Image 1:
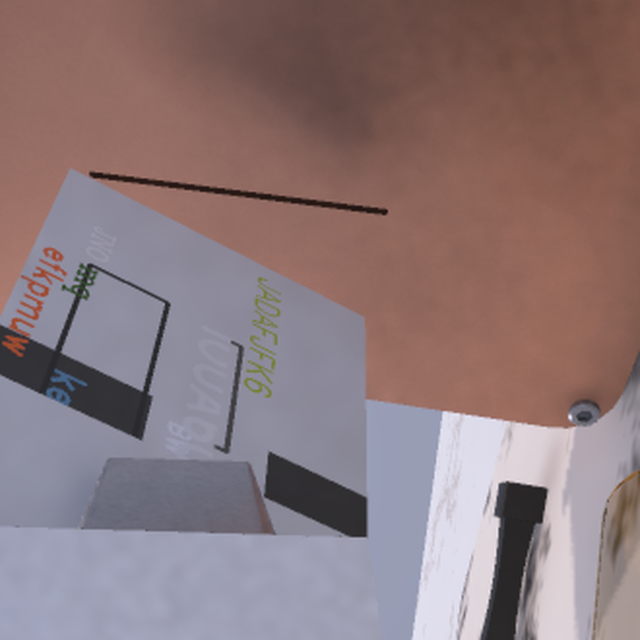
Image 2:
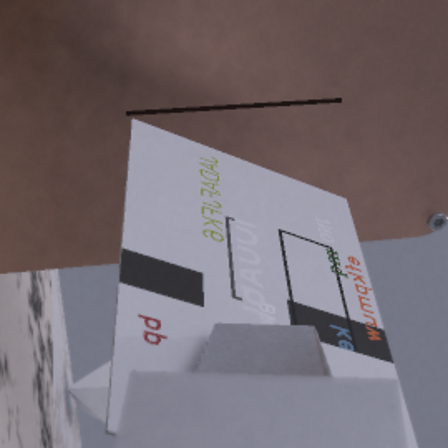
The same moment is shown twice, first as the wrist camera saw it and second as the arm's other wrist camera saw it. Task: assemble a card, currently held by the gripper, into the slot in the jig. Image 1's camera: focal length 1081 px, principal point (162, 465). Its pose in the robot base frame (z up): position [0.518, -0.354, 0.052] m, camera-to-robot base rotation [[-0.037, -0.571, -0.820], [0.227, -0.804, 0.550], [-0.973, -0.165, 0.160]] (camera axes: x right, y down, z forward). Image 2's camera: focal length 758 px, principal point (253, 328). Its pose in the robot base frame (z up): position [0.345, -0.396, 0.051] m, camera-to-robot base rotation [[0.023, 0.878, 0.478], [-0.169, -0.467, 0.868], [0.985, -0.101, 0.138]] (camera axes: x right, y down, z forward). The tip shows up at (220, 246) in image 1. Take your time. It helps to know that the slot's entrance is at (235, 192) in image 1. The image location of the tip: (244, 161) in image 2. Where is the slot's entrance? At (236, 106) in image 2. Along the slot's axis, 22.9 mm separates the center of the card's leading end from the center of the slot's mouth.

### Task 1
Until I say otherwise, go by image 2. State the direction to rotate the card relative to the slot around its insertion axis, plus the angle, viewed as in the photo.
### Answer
counterclockwise, 24°

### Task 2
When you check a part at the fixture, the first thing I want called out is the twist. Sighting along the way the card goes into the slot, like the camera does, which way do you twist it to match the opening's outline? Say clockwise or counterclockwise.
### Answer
counterclockwise

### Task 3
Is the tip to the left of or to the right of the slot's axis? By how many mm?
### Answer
left, 3 mm

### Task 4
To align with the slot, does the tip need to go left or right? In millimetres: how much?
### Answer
right, 3 mm

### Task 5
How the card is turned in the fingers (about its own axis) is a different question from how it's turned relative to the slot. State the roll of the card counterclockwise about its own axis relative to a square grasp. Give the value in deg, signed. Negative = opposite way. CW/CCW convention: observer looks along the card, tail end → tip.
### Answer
-25

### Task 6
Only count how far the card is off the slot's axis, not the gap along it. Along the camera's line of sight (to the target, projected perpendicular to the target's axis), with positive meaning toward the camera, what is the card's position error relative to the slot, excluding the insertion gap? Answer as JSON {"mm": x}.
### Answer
{"mm": -3}

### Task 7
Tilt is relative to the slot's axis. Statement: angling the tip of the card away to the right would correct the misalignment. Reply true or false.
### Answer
false

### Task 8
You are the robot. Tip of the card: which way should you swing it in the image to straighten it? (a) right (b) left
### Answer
b

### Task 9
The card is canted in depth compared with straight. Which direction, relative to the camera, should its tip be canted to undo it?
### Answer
Away from the camera

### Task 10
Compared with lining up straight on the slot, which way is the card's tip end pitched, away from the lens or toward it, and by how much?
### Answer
Toward the lens, 2°
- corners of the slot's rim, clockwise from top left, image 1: (95, 172), (381, 208), (380, 214), (95, 178)
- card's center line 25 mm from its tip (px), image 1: (204, 329)
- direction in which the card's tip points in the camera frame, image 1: [0.14, -0.64, 0.76]
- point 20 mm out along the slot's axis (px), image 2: (249, 142)
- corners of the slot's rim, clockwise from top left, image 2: (130, 110), (337, 98), (337, 102), (131, 115)
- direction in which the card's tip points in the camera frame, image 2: [-0.08, -0.69, 0.72]
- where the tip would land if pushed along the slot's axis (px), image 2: (229, 120)
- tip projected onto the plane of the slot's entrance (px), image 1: (245, 177)
